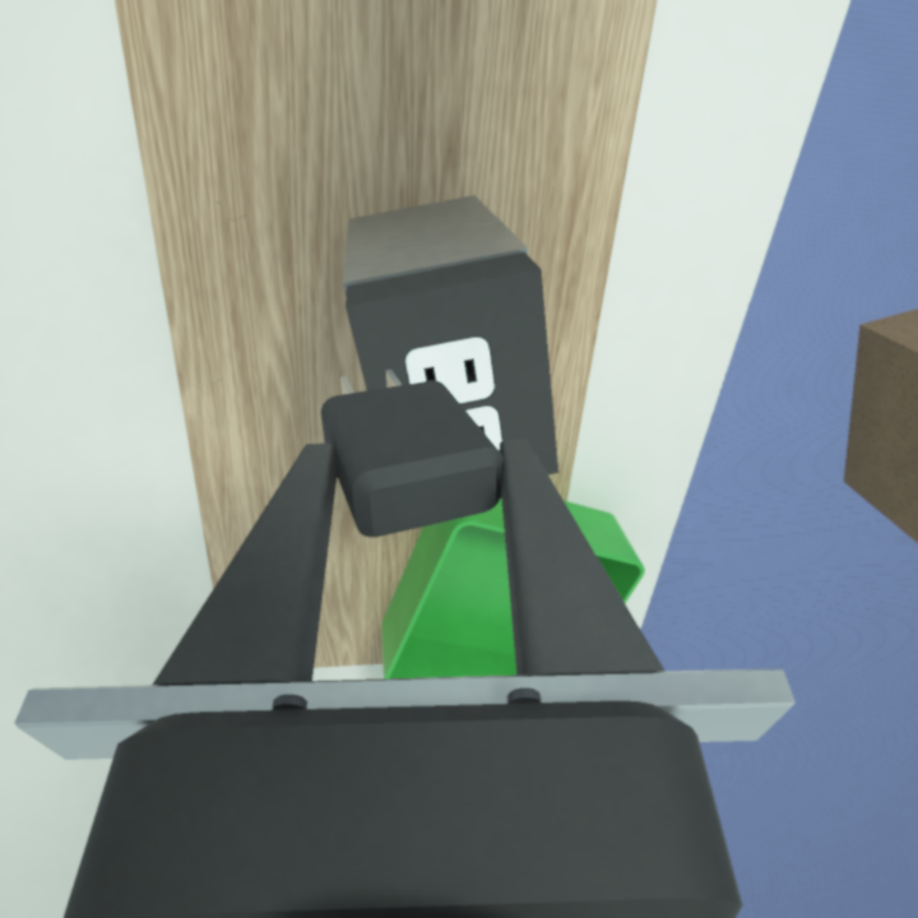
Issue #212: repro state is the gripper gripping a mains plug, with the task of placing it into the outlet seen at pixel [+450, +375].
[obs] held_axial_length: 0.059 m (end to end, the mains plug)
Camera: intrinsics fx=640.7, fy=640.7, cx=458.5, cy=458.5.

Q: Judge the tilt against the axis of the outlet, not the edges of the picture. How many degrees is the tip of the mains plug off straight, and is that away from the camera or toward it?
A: 3°, toward the camera

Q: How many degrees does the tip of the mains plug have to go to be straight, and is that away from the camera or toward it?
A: 3°, away from the camera

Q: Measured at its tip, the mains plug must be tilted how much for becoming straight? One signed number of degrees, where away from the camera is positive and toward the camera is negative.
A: +3°

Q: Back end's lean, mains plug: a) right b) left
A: a

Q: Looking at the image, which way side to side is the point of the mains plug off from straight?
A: Left

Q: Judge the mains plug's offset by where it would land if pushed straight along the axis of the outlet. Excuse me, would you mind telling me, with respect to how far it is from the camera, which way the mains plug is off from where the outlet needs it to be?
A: Too near the camera

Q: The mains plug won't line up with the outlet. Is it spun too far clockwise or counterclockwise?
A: It's spun 8° too far clockwise.

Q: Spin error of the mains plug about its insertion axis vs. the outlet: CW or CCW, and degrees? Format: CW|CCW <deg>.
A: CW 8

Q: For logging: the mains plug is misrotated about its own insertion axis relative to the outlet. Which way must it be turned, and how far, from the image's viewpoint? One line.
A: counterclockwise 8 degrees

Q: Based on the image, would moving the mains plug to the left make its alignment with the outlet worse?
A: Yes

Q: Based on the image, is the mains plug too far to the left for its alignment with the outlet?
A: Yes

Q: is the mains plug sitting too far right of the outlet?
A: no
